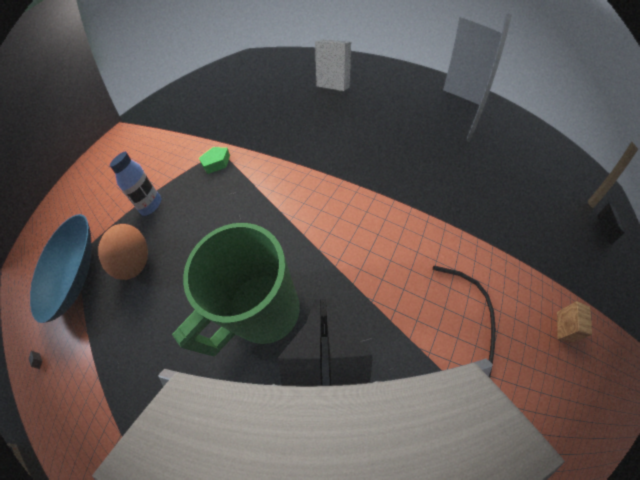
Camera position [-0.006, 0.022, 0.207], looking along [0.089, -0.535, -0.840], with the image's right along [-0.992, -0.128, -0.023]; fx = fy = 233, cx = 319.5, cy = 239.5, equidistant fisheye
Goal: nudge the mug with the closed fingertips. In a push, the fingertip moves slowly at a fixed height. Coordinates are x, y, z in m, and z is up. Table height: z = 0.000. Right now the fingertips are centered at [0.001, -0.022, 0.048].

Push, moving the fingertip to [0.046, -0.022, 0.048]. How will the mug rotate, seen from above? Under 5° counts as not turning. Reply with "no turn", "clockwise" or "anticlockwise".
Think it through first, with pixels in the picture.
The push goes from [323, 308] to [262, 300].
In the picture, it goes mostly left.
The center of mass is at [246, 300]. Projected to the push's height, it's at [242, 295].
The push's line passes through the center of mass.
Pushing left, through the center of mass, slides it with almost no turn.
Answer: no turn
